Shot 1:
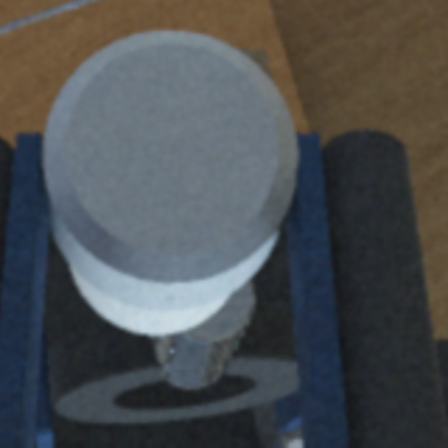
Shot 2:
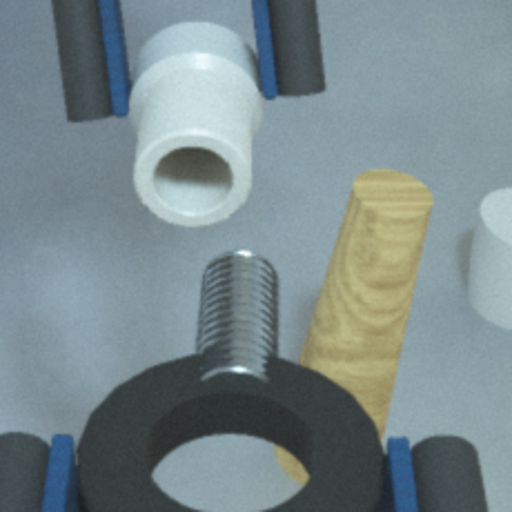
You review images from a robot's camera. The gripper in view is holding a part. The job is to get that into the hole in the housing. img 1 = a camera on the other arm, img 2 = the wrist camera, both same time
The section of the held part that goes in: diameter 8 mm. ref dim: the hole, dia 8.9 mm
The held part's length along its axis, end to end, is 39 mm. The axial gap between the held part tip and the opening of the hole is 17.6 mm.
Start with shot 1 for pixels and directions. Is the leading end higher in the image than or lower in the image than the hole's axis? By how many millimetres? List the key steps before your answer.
Leading end at (209,292), hole at (156,242)
Gap along the axis ≈ 17.6 mm
Pushed straight in, it lands at (225,238)
Its miss has a component of 5.0 px toward the top of the picture
Scale that way ≈ 13.62 px/mm
Offset = 5.0 / 13.62 = 0.4 mm
Answer: 0.4 mm higher
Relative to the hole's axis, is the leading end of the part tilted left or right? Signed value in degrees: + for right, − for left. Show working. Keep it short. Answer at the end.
Leading end at (209,292)
30 mm back along its center line: (177,375)
If it were straight, that would be at (188,362)
The difference has a component of 10.3 px left
At about 10.14 px/mm, that's 10.3 / 10.14 = 1.0 mm
Its tail end leans asin(1.0 / 30) = 2° that way, so its leading end points right
Answer: 2
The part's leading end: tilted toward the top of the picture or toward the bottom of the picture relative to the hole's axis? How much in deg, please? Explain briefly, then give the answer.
Leading end at (209,292)
30 mm back along its center line: (177,375)
If it were straight, that would be at (188,362)
The difference has a component of 13.2 px toward the bottom of the picture
At about 10.76 px/mm, that's 13.2 / 10.76 = 1.2 mm
Its tail end leans asin(1.2 / 30) = 2° that way, so its leading end points toward the top of the picture
Answer: 2° up
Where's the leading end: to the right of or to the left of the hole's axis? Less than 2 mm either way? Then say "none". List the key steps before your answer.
Leading end at (209,292), hole at (156,242)
Gap along the axis ≈ 17.6 mm
Pushed straight in, it lands at (225,238)
Its miss has a component of 69.2 px right
Scale that way ≈ 13.34 px/mm
Offset = 69.2 / 13.34 = 5.2 mm
Answer: Right
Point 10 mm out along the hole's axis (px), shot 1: (150,274)
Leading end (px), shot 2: (240,280)
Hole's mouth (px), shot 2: (192,181)
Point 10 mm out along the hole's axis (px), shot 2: (190,235)
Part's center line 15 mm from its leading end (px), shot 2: (235,381)
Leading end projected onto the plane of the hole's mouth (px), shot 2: (239,179)
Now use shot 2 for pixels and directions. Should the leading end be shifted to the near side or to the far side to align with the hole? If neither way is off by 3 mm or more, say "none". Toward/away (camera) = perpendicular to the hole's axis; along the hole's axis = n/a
none
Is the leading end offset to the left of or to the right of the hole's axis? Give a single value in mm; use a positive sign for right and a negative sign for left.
5.2
